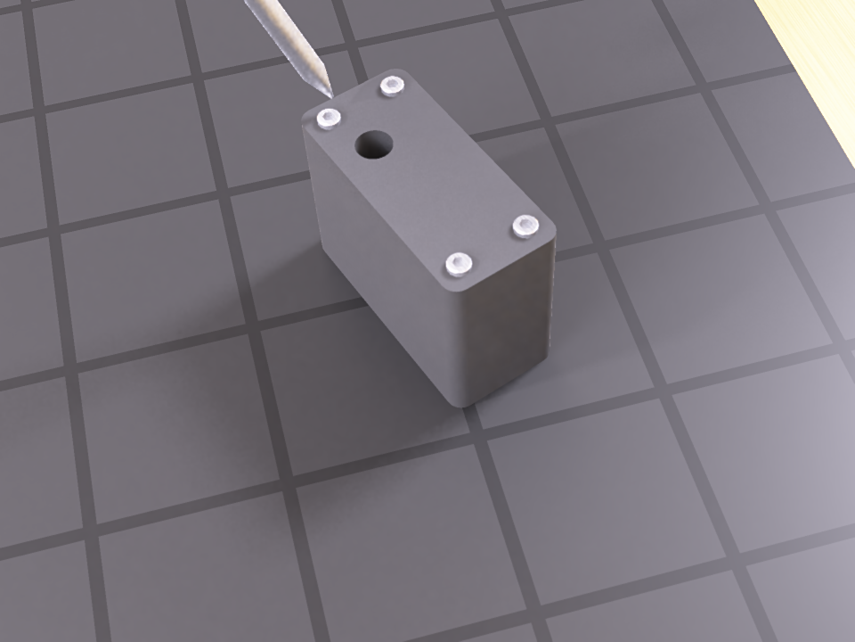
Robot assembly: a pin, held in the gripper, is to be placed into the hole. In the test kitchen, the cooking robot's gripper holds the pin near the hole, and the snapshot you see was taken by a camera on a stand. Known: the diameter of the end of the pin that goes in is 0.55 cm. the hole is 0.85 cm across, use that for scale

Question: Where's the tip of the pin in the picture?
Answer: (332, 97)

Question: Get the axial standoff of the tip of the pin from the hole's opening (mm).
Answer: 3.6

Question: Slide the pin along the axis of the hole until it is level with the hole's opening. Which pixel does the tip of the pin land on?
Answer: (333, 108)

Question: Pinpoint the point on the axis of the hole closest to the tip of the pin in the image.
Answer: (372, 133)

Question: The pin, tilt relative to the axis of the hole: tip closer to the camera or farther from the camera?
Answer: closer

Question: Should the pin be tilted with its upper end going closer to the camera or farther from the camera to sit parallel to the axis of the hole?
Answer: closer

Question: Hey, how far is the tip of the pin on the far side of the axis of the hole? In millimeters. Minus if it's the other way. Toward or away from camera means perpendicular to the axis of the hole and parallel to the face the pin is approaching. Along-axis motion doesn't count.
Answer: 12.2

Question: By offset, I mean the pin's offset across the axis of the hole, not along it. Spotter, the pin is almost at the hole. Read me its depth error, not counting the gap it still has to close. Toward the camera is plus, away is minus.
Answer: -12.2 mm

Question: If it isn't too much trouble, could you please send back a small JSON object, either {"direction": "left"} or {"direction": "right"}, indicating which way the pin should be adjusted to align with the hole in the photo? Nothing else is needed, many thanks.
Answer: {"direction": "right"}

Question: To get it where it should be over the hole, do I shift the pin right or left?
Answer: right
